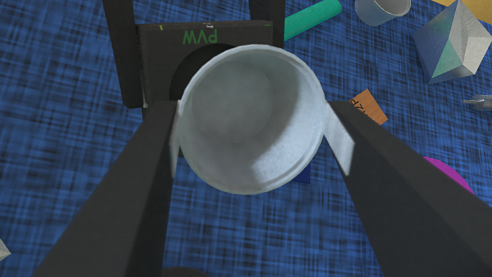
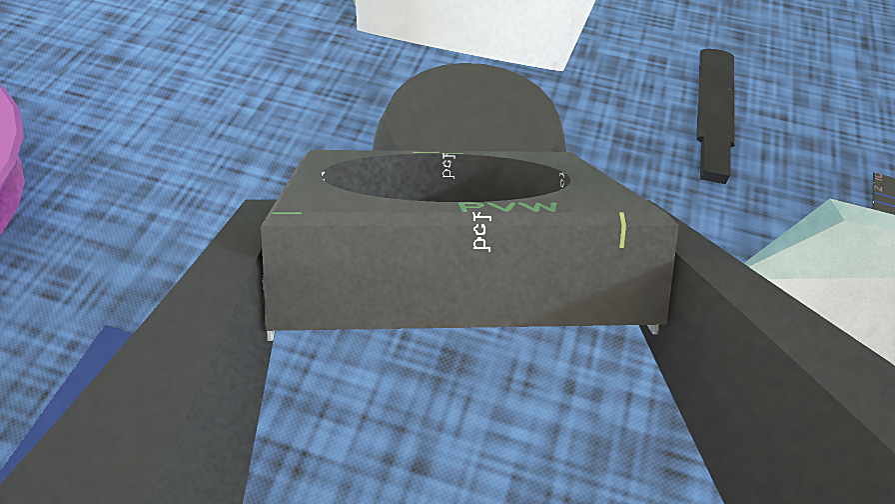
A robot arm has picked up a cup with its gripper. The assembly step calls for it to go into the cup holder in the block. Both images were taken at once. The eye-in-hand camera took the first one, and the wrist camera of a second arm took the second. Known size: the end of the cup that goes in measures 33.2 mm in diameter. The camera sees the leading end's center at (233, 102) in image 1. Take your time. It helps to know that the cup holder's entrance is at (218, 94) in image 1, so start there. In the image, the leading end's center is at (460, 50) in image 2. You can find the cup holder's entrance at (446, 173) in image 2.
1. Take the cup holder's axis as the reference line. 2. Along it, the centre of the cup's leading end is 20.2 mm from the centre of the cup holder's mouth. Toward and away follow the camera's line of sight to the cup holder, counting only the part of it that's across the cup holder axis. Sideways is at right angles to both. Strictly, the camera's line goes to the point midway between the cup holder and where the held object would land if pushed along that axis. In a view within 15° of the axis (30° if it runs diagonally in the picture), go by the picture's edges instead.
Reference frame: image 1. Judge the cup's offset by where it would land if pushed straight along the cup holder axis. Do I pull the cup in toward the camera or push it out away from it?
Push it out away from the camera, 2.3 mm.
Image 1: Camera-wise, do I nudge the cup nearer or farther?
farther
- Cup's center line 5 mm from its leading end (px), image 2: (467, 17)
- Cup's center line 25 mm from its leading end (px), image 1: (252, 121)
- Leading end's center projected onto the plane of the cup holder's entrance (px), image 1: (213, 91)
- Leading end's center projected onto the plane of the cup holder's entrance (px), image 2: (457, 175)
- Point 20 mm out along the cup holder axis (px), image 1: (237, 105)
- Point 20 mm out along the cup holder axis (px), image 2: (448, 51)
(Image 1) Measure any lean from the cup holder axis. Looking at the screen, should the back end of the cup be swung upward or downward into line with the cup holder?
upward
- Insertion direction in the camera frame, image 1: [-0.43, -0.31, 0.85]
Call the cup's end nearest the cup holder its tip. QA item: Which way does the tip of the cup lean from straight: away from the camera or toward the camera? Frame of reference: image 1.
The tip leans 8° away from the camera.
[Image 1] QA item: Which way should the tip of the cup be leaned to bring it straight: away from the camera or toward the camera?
The tip should be leaned 8° toward the camera.
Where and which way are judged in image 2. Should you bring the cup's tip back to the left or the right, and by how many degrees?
The right, 10°
